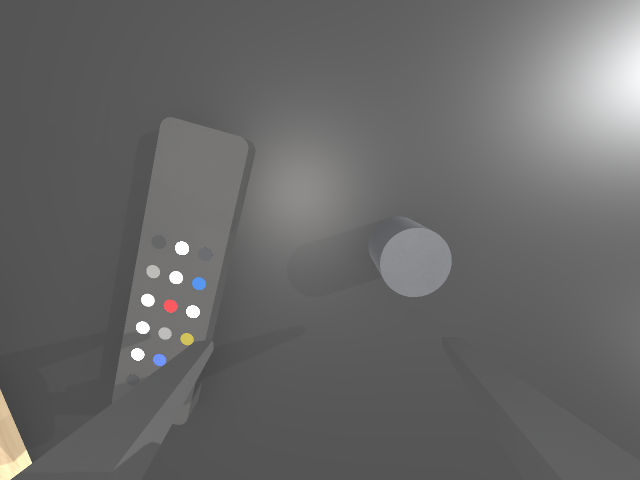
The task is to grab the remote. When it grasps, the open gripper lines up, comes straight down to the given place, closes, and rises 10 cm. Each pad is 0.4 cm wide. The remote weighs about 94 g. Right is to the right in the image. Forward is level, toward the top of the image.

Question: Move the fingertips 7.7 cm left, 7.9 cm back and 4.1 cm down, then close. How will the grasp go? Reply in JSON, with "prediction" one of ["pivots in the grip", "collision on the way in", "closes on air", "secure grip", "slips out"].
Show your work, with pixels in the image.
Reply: Open fingertips: [110, 436] and [272, 434]
Their height above the table: 1.5 cm
Way in: clear.
Between the pads: nothing. They close 0.6 cm to the side of it.
Answer: {"prediction": "closes on air"}

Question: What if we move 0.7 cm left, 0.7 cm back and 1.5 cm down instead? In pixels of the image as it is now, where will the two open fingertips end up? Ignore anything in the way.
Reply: [208, 343] and [413, 340]
